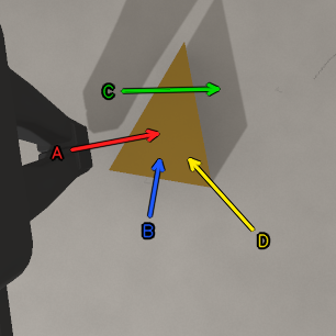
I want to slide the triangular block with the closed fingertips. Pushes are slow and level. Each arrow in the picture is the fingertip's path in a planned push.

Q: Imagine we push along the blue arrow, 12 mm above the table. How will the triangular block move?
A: It slides along with almost no turn.
